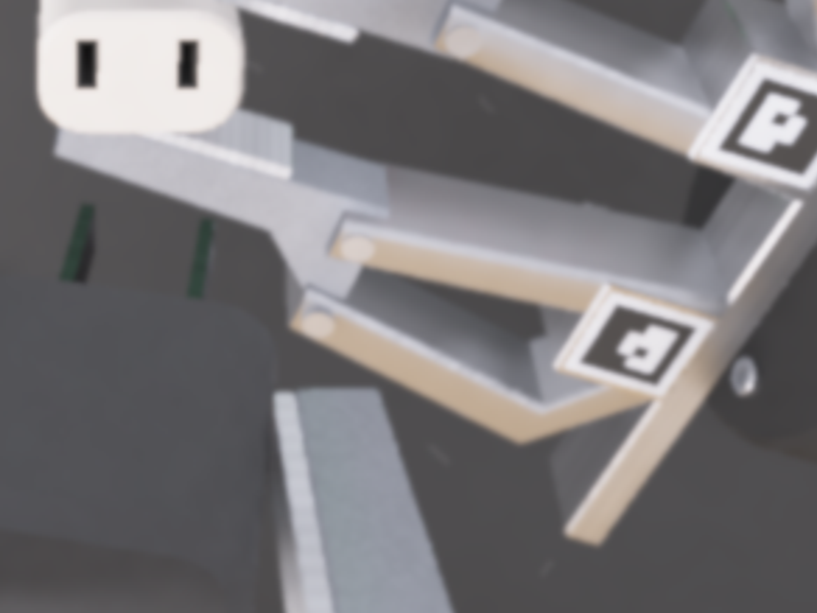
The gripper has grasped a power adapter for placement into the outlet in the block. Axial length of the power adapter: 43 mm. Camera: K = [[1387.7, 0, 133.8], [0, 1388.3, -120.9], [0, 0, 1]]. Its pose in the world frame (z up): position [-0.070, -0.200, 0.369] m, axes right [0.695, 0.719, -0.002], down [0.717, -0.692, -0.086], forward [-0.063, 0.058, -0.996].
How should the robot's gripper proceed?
Swing the power adapter's back end 11° right, pivoting on its tip. Then push it straight in.
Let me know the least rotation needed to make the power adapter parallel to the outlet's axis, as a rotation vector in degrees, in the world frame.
[-7, 7, 6]
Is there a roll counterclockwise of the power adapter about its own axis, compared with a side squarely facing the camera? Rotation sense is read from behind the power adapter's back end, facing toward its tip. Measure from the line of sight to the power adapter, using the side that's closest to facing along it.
yes
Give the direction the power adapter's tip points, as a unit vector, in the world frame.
[-0.26, 0.48, -0.84]
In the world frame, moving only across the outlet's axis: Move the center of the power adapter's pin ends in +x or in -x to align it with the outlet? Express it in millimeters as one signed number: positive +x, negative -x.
0
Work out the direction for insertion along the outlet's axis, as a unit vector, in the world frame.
[-0.40, 0.35, -0.85]
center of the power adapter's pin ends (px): (147, 232)
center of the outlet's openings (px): (137, 65)
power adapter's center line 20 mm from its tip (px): (114, 376)
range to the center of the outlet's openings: 17.6 cm
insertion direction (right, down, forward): [-0.03, -0.46, 0.89]
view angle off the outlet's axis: 35°
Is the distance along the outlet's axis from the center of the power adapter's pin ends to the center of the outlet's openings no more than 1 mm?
no
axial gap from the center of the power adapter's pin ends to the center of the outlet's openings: 31 mm
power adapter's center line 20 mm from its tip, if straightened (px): (155, 378)
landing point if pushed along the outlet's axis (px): (138, 64)
